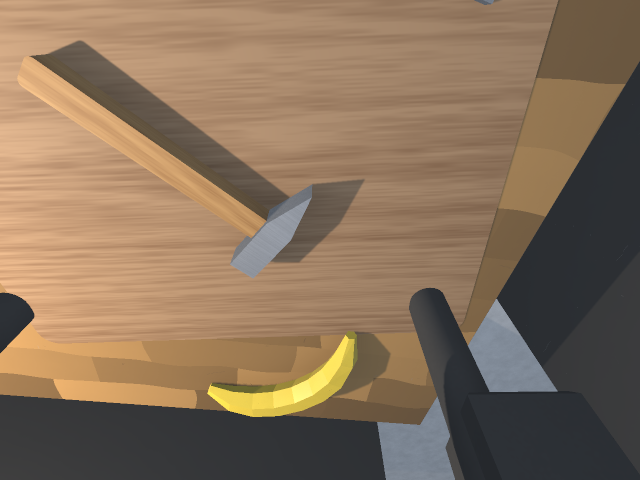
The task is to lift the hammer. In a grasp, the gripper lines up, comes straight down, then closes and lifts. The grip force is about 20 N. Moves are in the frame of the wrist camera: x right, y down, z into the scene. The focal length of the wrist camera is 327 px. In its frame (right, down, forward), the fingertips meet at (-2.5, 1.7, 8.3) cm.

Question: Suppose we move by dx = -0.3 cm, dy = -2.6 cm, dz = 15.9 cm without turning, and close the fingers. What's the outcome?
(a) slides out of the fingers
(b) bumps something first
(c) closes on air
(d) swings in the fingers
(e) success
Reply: e

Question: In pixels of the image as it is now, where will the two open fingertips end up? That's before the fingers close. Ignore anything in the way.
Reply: (217, 228) and (347, 226)

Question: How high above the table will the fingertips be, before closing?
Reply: 0.7 cm
